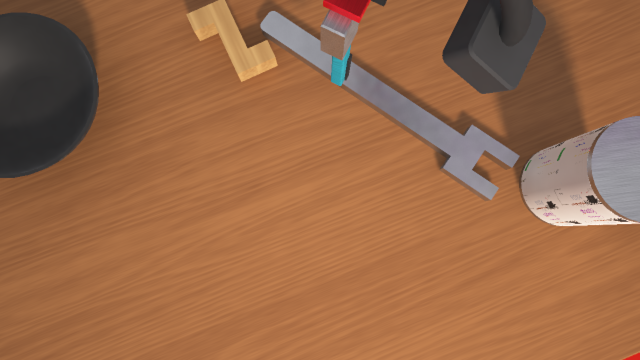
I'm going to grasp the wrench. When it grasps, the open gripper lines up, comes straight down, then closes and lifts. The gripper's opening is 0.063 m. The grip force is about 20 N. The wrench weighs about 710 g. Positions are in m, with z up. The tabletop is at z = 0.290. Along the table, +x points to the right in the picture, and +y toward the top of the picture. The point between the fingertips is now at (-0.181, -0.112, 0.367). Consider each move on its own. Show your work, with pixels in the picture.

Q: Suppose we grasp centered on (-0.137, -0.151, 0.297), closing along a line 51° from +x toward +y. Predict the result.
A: Open fingertips: (380, 135) and (421, 84)
Their height above the table: 0.007 m
Way in: clear.
The fingers overlap it by 0.006 m from their tips.
Width at the pads: 0.022 m
Once gripped, the pads press on it head-on.
Weight: about 710 g
Center of mass: (392, 105), 0.009 m horizontally from the middle of where it's gripped
The pads can hold that.
Answer: It's held firmly, and lifts cleanly.

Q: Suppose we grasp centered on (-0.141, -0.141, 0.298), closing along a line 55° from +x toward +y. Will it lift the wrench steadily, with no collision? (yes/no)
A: Open fingertips: (377, 126) and (415, 73)
Their height above the table: 0.008 m
Way in: clear.
The fingers overlap it by 0.005 m from their tips.
Width at the pads: 0.022 m
Once gripped, the pads press on it head-on.
Weight: about 710 g
Center of mass: (392, 105), 0.000 m horizontally from the middle of where it's gripped
The pads can hold that.
Answer: yes
